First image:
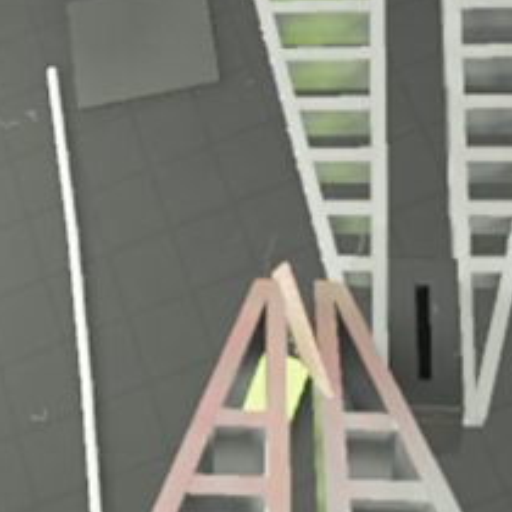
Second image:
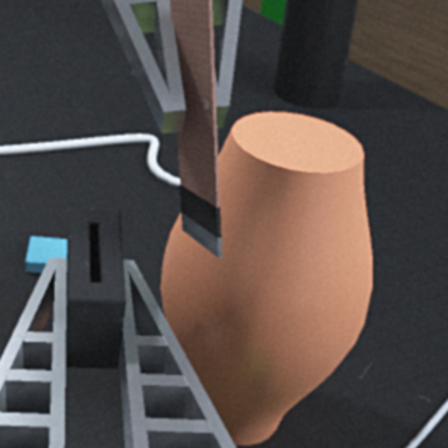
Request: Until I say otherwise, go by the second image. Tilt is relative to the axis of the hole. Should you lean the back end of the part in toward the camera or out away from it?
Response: toward

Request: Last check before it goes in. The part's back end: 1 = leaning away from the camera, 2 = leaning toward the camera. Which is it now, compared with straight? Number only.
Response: 1

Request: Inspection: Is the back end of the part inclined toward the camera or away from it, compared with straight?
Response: The back end is inclined 21° away from the camera.

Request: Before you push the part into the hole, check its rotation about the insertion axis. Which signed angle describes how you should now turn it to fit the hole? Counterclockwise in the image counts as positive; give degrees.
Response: -21°

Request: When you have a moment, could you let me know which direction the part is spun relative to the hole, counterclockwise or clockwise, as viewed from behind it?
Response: Counterclockwise

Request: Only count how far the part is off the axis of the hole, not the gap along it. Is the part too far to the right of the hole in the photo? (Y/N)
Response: Y

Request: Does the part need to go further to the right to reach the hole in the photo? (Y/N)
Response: N

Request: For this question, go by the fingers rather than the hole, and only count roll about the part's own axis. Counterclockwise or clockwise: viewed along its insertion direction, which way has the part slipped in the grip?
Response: It has slipped counterclockwise in the grip.

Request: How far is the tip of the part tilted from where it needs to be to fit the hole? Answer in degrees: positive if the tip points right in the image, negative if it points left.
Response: +11°

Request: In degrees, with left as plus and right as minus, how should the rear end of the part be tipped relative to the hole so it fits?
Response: -11°
